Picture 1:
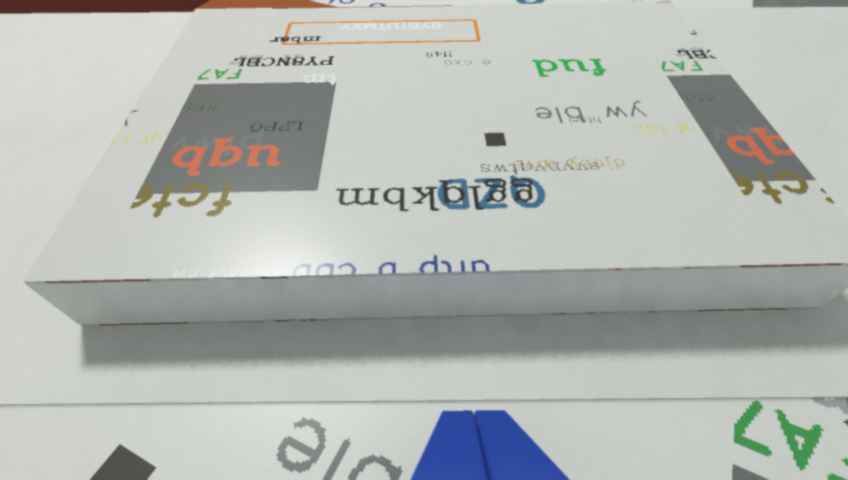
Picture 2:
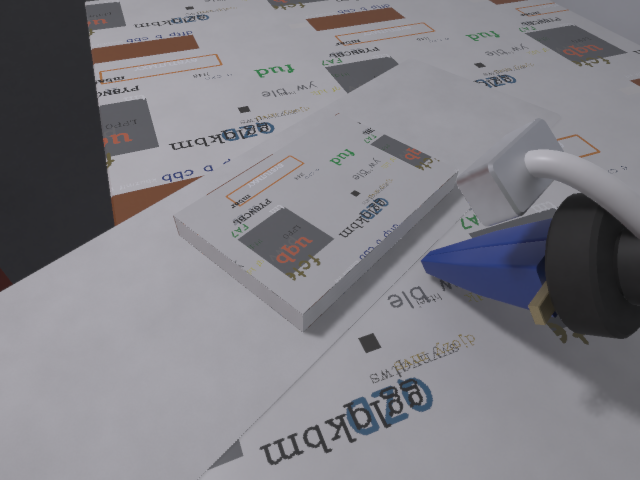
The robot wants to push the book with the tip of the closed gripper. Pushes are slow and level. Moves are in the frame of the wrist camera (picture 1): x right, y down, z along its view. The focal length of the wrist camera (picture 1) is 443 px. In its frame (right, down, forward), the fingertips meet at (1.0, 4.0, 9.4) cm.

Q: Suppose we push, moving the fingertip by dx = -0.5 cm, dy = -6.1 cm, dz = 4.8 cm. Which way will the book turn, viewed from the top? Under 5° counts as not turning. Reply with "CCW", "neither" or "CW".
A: neither

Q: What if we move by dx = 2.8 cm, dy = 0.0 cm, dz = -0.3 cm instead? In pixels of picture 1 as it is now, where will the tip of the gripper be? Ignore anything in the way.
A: (612, 435)

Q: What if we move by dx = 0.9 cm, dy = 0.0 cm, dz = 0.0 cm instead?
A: (514, 429)
